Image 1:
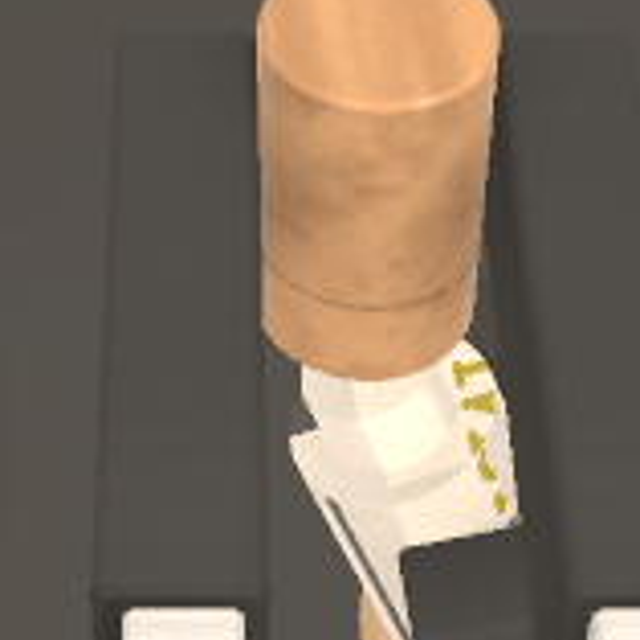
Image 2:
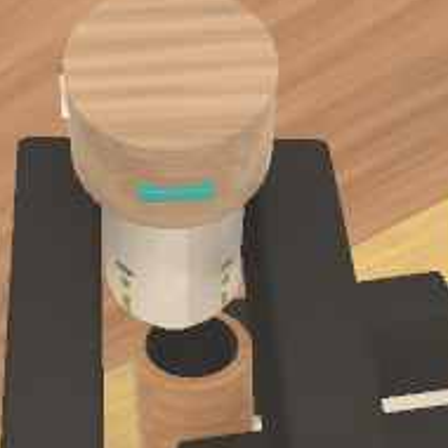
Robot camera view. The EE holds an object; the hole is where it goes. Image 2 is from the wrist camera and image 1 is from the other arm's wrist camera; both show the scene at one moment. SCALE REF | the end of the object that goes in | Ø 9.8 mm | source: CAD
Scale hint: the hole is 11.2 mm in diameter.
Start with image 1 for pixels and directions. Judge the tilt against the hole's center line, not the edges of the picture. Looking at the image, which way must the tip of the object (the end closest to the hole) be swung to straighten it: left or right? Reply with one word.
right
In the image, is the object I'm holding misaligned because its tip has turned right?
No
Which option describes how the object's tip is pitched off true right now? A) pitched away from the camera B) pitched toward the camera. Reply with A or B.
B
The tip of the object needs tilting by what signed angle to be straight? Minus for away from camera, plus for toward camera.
-3°
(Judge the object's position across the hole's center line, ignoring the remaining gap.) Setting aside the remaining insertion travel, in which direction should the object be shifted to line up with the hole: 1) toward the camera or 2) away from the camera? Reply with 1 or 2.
1
